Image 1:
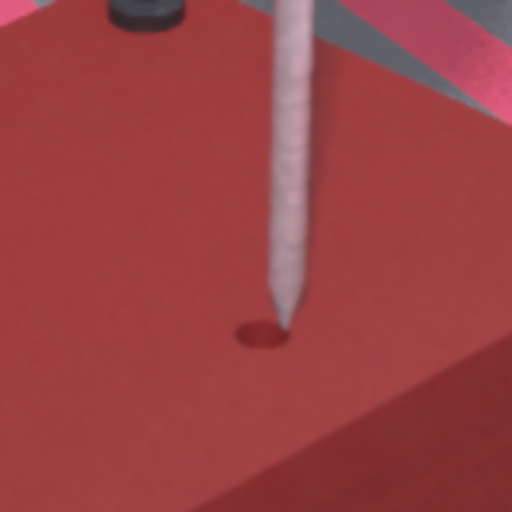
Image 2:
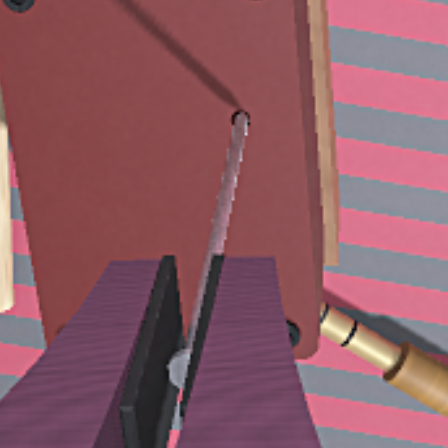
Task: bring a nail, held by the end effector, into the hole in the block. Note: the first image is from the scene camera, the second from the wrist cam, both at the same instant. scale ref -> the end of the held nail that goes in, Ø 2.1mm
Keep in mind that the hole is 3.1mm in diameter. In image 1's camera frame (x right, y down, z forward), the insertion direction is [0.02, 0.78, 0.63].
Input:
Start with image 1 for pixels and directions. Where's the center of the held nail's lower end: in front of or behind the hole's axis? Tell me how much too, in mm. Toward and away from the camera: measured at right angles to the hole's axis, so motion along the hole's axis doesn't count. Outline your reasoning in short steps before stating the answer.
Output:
Image 1: leading end at (285, 327), hole at (262, 334)
Image 2: leading end at (243, 112), hole at (240, 119)
Let g be the gap along the axis, d the offset away from image 1's camera, and s the offset to the right in image 1
s ≈ 1.3 mm
In image 1 it looks 0.4 mm out along the axis: 0.85 g + 0.52 d = 0.4
In image 2 it looks 0.2 mm across the axis (right is positive): -0.86 d + 0.51 s = 0.2
Solving: g = 0.1 mm, d = 0.5 mm
Answer: Behind, 0.5 mm
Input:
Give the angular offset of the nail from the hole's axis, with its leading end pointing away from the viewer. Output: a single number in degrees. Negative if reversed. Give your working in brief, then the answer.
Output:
Leading end at (285, 327)
10 mm back along its center line: (289, 170)
If it were straight, that would be at (289, 170)
The difference has a component of 0.0 px toward the viewer
At about 9.02 px/mm, that's 0.0 / 9.02 = 0.0 mm
Its back end leans asin(0.0 / 10) = 0° that way
Answer: 0
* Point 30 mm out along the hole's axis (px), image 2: (222, 206)
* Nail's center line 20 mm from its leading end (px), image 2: (231, 167)
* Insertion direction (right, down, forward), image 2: [0.04, -0.41, 0.91]
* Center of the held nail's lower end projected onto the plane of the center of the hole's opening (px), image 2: (243, 112)
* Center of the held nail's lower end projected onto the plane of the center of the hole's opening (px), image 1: (285, 329)
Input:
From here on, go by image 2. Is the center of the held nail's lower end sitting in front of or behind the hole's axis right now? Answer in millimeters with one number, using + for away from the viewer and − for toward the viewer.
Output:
-1.4
